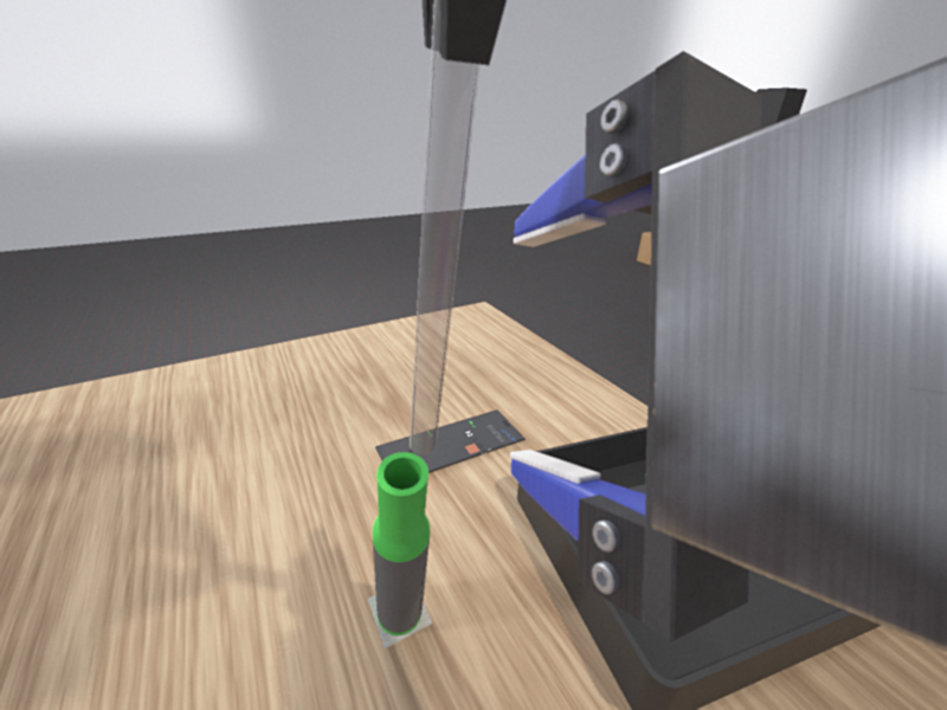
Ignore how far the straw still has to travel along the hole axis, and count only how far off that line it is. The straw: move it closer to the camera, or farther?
Closer
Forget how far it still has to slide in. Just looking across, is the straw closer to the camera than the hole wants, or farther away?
farther away
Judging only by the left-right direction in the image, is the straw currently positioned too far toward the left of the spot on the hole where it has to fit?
No
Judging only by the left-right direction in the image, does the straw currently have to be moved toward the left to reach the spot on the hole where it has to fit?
Yes
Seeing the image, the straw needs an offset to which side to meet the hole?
The left
